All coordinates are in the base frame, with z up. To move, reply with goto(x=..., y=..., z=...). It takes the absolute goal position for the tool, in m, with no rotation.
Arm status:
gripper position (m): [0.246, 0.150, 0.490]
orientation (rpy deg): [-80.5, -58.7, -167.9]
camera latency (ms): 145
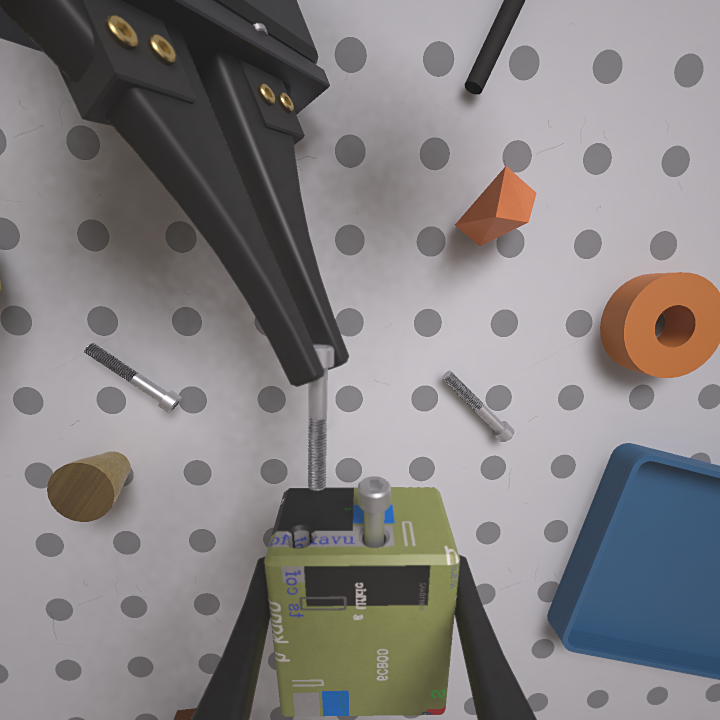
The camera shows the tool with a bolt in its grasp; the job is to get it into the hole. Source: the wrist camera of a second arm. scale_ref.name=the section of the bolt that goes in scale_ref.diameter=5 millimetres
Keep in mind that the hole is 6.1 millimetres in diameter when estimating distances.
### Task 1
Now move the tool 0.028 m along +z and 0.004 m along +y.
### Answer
goto(x=0.246, y=0.154, z=0.518)
